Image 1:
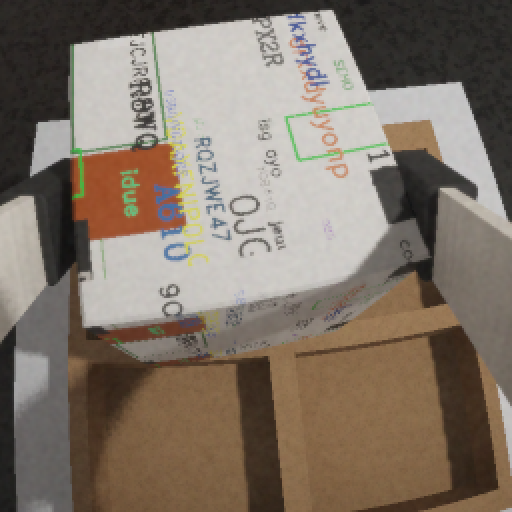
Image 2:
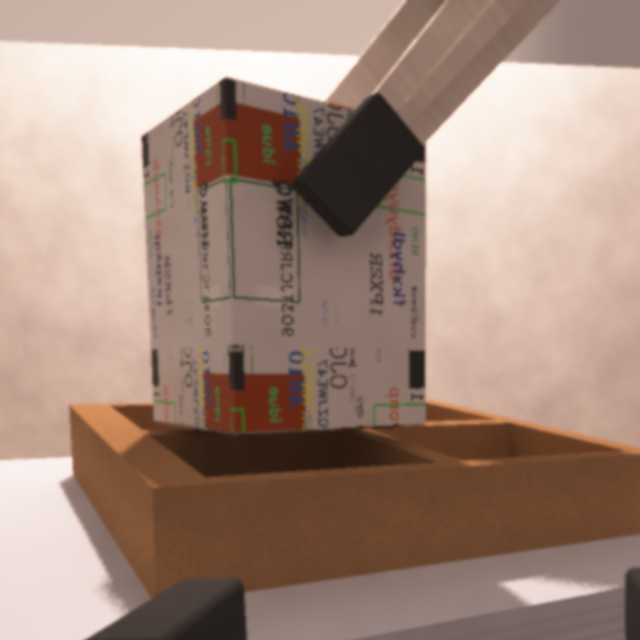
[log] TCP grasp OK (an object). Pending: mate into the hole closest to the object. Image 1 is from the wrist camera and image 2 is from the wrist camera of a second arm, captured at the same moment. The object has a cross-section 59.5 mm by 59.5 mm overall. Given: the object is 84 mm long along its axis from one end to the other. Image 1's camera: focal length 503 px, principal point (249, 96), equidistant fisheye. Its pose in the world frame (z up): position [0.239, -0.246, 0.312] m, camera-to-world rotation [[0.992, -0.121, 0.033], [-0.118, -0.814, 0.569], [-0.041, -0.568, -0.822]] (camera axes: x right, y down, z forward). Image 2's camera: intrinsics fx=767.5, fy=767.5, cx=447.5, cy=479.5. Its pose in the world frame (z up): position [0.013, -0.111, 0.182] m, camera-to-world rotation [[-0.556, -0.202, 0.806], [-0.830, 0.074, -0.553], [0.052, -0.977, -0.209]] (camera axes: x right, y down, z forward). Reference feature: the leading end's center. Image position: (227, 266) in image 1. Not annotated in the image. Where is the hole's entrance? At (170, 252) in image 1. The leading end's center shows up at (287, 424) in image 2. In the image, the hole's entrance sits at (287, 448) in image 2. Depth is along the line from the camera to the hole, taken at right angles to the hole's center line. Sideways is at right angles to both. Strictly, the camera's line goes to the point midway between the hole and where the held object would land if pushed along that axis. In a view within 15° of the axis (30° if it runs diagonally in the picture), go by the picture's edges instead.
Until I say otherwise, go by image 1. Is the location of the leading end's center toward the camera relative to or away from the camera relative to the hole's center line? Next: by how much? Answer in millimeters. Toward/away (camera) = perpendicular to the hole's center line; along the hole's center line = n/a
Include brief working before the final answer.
Image 1: leading end at (227, 266), hole at (170, 252)
Image 2: leading end at (287, 424), hole at (287, 448)
Let g be the gap along the axis, d the offset away from image 1's camera, and s the offset to the right in image 1
s ≈ 15.4 mm
In image 1 it looks -13.8 mm out along the axis: 0.34 g + 0.93 d - 0.12 s = -13.8
In image 2 it looks 7.2 mm out along the axis: 0.98 g - 0.12 d + 0.13 s = 7.2
Solving: g = 3.6 mm, d = -14.2 mm
So: Toward, 14.2 mm

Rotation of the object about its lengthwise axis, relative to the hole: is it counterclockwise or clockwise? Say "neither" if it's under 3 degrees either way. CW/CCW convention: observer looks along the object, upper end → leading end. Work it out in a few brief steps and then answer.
Across its leading end, its midline runs from (141, 280) to (310, 249)
Matched to the hole, that would run from (140, 269) to (312, 259)
So it's rolled about 7° counterclockwise
So: Counterclockwise

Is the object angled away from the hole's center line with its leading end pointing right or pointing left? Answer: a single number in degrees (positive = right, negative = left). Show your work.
Leading end at (227, 266)
50 mm back along its center line: (228, 210)
If it were straight, that would be at (210, 212)
The difference has a component of 16.1 px right
At about 4.09 px/mm, that's 16.1 / 4.09 = 3.9 mm
Its upper end leans asin(3.9 / 50) = 4° that way, so its leading end points left
So: -4

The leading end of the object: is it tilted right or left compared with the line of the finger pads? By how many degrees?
Left, 5 degrees

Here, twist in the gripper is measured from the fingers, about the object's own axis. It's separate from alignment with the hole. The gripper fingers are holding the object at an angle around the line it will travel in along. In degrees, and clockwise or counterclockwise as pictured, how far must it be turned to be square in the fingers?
12 degrees, clockwise

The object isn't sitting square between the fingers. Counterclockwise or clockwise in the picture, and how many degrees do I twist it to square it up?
Clockwise, 12°
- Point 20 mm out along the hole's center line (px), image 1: (159, 234)
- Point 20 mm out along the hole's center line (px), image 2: (287, 375)
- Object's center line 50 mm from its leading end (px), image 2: (283, 253)
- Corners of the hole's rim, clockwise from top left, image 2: (148, 435), (342, 428), (437, 462), (205, 477)
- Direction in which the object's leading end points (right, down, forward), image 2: [-0.01, 0.99, 0.14]
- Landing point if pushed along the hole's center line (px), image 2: (287, 436)
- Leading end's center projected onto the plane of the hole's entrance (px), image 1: (228, 268)

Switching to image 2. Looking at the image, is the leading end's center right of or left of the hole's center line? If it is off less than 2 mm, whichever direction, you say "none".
none
